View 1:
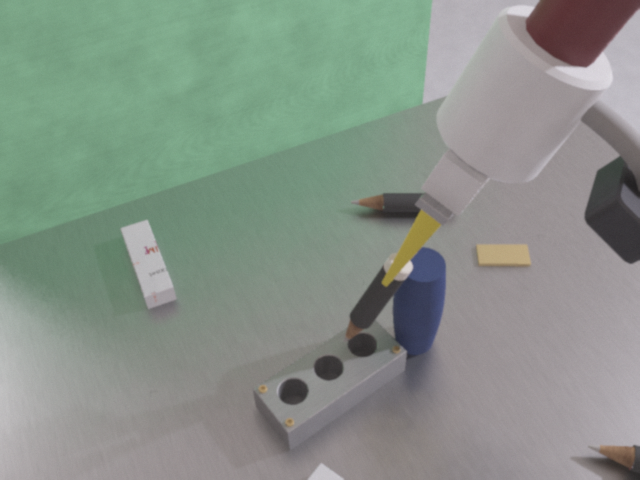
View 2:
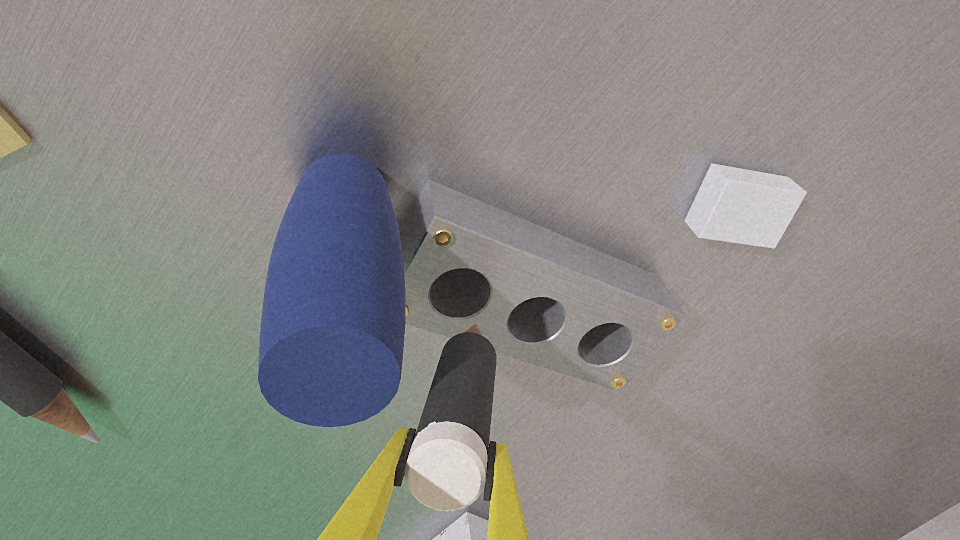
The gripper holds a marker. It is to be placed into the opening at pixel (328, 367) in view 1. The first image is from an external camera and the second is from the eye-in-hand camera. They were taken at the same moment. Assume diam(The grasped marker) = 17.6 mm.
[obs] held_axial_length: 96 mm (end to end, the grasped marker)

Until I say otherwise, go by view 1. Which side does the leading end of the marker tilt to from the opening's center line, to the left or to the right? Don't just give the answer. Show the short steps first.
Leading end at (344, 341)
50 mm back along its center line: (372, 302)
If it were straight, that would be at (344, 301)
The difference has a component of 28.2 px to the right
At about 1.42 px/mm, that's 28.2 / 1.42 = 19.9 mm
Its back end leans asin(19.9 / 50) = 23° that way, so its leading end points to the left
Answer: Left

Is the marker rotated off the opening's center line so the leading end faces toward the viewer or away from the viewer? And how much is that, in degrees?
2° toward

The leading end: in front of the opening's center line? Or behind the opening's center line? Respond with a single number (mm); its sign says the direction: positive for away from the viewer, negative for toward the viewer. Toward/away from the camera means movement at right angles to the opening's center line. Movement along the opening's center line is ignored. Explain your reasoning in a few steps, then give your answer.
View 1: leading end at (344, 341), opening at (328, 367)
View 2: leading end at (475, 327), opening at (537, 321)
Let g be the gap along the axis, d the offset away from view 1's camera, and s the offset to the right in view 1
s ≈ 12.3 mm
In view 1 it looks 18.7 mm out along the axis: 0.53 g + 0.85 d - 0.02 s = 18.7
In view 2 it looks -21.6 mm across the axis (right is positive): -0.99 d - 0.12 s = -21.6
Solving: g = 3.1 mm, d = 20.3 mm
Answer: +20.3
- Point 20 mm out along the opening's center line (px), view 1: (328, 352)
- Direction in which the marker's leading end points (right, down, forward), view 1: [-0.37, 0.64, 0.67]
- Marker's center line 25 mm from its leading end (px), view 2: (470, 353)
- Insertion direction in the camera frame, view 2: [-0.15, -0.56, 0.81]
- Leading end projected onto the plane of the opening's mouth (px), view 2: (474, 321)
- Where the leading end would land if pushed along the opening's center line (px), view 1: (344, 343)

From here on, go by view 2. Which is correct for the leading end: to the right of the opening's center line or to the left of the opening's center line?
Left
